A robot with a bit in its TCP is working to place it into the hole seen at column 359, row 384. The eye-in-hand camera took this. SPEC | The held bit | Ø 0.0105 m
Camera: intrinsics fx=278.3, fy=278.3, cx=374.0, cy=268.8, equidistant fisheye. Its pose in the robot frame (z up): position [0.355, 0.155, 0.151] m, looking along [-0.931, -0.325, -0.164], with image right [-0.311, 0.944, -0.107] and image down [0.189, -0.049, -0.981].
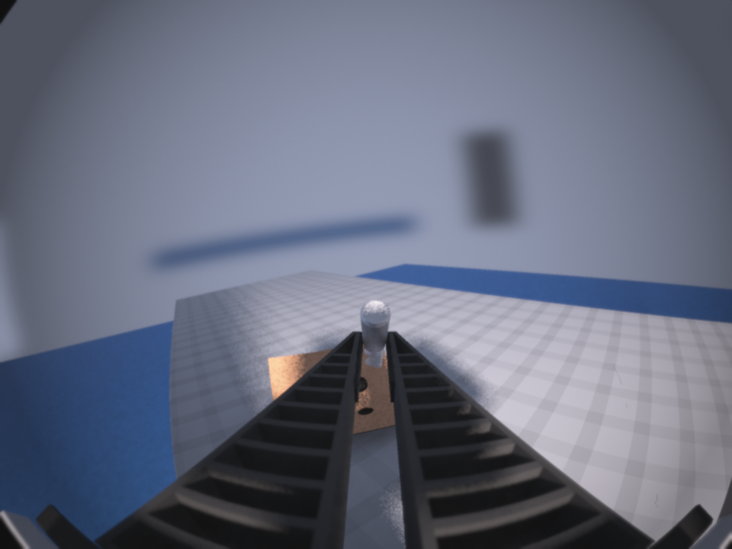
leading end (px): [373, 362]
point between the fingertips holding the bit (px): [374, 340]
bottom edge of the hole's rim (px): [359, 392]
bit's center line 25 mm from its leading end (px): [373, 353]
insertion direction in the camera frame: [-0.10, 0.53, 0.84]

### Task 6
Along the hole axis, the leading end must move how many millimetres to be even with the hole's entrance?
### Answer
Unclear when looking along the axis: probably 22 to 44 mm. A look from the side would help.
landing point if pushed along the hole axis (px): [369, 372]
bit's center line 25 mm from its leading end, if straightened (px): [378, 352]

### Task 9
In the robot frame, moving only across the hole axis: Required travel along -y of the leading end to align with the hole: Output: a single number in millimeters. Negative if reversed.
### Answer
+5.1

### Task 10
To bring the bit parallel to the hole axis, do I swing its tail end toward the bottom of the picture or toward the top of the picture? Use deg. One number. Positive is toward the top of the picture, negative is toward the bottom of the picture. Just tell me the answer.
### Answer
+1.3

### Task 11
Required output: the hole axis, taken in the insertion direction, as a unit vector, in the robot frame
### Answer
[-0.65, -0.40, -0.65]

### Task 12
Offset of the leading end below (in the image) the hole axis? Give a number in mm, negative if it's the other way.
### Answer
-8.8

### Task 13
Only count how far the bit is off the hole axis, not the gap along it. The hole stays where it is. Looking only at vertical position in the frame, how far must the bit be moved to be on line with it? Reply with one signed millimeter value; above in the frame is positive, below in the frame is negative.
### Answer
-8.8 mm

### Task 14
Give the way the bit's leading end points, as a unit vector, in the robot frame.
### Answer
[-0.70, -0.31, -0.64]
